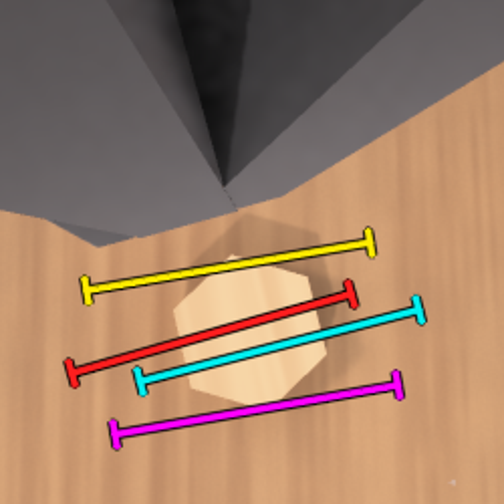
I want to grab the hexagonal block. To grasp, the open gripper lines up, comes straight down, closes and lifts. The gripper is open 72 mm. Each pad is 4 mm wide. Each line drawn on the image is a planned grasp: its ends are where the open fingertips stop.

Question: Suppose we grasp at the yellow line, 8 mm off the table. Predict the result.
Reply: A finger catches its edge, and pushes it aside.
